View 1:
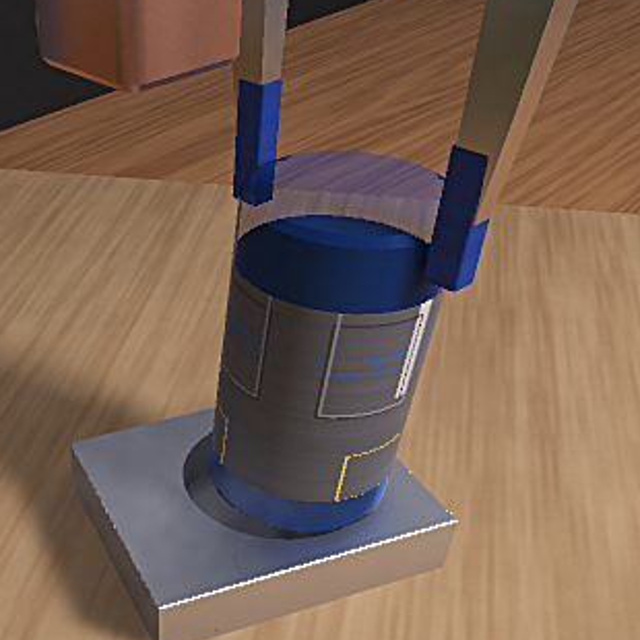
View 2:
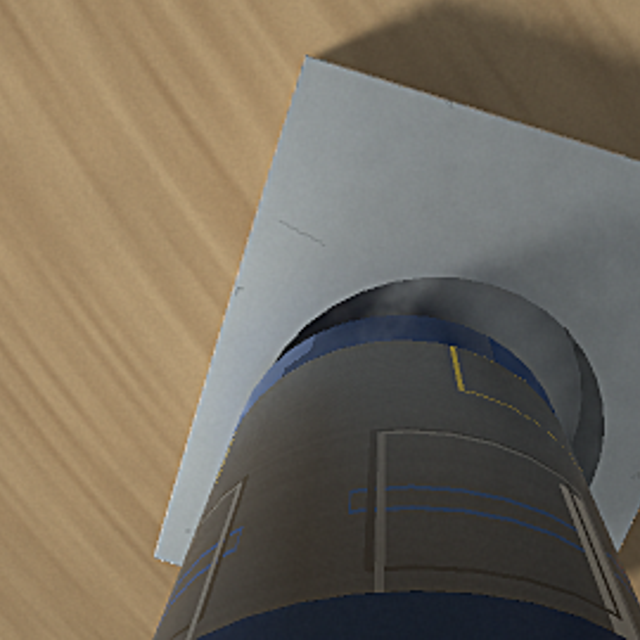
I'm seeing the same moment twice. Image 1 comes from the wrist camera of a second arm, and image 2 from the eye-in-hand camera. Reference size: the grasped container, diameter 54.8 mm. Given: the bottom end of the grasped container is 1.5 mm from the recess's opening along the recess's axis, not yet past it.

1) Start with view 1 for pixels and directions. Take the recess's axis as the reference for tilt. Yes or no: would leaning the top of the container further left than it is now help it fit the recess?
yes
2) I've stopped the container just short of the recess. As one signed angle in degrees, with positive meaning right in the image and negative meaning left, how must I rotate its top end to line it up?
-3°
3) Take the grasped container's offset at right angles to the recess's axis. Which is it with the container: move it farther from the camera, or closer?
Move it farther from the camera, 2.3 mm.
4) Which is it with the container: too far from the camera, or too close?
Too close to the camera, 2.3 mm.
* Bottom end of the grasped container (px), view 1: (295,476)
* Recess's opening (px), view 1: (277,474)
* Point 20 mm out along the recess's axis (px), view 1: (283,423)
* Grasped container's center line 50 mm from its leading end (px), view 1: (323,336)
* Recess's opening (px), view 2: (430,446)
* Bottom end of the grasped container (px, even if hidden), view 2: (398,460)
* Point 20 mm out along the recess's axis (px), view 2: (441,503)
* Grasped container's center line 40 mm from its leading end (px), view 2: (401,604)
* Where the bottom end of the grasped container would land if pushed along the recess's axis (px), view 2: (397,456)
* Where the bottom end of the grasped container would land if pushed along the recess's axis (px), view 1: (294,480)
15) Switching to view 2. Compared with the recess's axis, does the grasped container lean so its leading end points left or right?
Right
